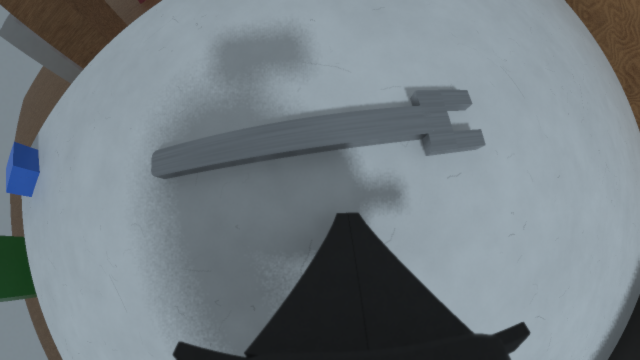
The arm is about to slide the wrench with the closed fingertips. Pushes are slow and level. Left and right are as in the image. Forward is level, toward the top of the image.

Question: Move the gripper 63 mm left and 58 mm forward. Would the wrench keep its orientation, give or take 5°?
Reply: No.

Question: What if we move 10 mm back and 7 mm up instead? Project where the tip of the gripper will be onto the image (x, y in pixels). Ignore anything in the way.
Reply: (348, 241)
